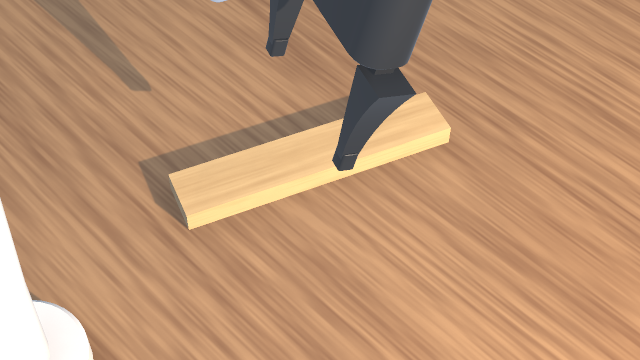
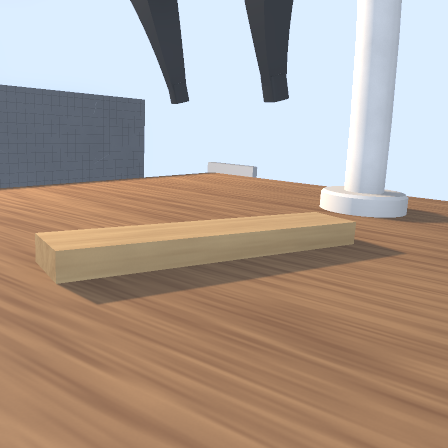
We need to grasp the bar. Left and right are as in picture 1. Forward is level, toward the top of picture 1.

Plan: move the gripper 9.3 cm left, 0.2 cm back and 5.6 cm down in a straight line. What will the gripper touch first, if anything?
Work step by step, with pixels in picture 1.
Path of the gripper's tip: (306, 105) to (177, 160)
Height above the table: 9.6 cm to 4.1 cm
Nothing is in the way.
Answer: Nothing
